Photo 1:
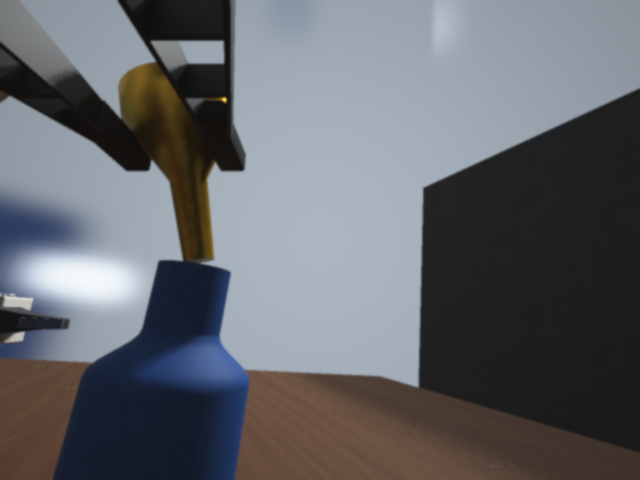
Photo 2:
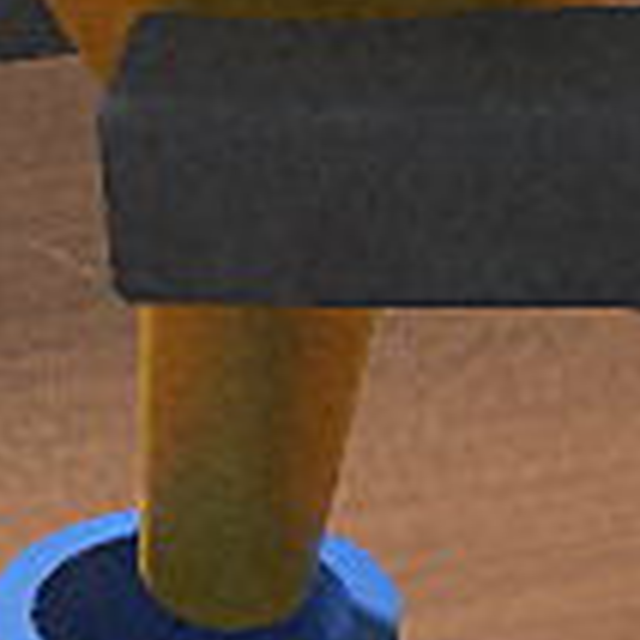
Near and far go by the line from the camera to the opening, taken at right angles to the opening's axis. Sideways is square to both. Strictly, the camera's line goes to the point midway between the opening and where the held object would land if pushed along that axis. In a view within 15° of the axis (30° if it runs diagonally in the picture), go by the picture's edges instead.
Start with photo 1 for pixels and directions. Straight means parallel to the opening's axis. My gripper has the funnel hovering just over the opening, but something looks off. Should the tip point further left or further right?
Further left.

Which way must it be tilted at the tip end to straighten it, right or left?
left

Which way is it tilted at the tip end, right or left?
right

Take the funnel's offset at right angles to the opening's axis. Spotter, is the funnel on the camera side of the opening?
Yes

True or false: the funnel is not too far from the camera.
True

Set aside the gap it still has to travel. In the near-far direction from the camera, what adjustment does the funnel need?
Move it farther from the camera.

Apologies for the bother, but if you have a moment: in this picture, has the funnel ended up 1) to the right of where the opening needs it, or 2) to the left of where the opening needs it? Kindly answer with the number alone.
1

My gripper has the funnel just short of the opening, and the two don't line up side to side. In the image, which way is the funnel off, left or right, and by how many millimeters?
Right, 0.6 mm

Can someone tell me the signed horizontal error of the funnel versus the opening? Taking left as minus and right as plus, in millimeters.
+0.6 mm
